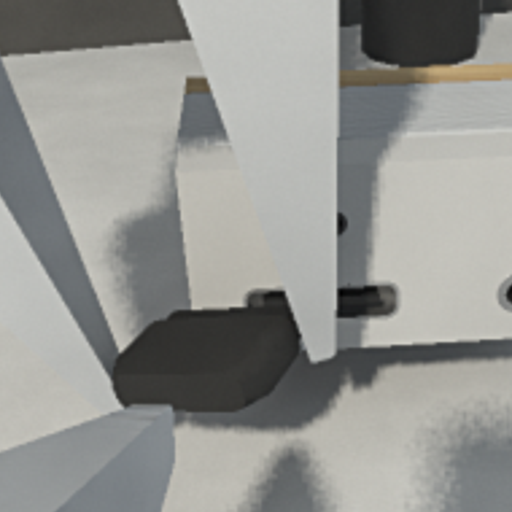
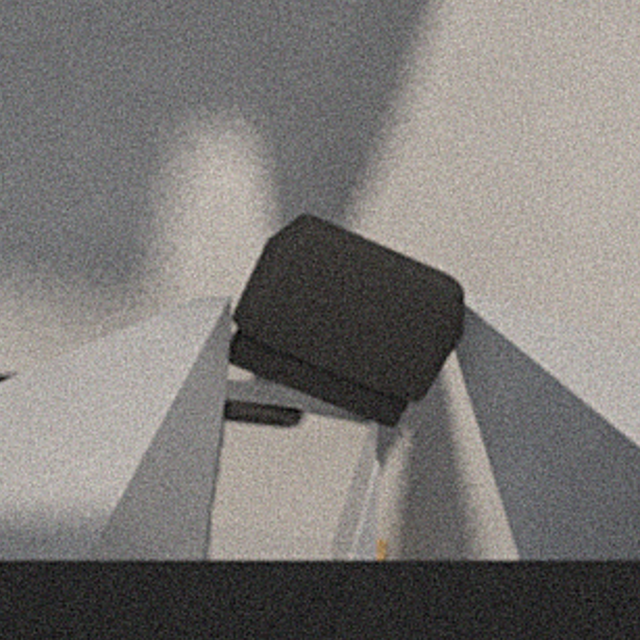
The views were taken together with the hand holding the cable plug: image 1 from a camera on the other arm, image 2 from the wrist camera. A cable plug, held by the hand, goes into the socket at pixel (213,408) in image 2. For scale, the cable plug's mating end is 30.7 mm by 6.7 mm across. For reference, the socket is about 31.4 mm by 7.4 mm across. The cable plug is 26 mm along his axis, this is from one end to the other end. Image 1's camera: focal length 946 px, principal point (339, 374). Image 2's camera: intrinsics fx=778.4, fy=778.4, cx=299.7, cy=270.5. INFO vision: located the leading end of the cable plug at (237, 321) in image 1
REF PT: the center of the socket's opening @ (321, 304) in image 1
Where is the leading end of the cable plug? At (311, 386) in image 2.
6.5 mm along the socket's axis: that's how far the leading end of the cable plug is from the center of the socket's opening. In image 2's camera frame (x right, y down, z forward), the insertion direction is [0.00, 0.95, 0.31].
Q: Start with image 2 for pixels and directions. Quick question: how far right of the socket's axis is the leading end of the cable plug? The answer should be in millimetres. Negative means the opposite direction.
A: +17
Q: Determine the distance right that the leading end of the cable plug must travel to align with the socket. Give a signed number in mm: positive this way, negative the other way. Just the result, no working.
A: -17
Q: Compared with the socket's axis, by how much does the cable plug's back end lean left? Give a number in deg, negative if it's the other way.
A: -24
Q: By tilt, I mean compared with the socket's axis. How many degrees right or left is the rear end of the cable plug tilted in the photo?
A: 24° right.
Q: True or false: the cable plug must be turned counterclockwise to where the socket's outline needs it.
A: False
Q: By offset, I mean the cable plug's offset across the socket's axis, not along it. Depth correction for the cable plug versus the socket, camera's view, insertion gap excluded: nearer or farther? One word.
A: farther
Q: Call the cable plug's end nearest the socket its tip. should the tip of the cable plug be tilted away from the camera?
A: no
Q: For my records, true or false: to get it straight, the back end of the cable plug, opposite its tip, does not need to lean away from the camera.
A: False
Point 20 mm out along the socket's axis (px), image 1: (329, 356)
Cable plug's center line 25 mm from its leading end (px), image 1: (179, 389)
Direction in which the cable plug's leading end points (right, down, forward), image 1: [0.34, -0.54, 0.77]
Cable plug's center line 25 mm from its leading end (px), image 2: (380, 259)
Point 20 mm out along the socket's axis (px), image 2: (209, 299)
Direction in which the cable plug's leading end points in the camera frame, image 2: [-0.41, 0.83, 0.37]
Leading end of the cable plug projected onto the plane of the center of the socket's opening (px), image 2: (311, 422)
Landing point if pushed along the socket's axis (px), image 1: (237, 305)
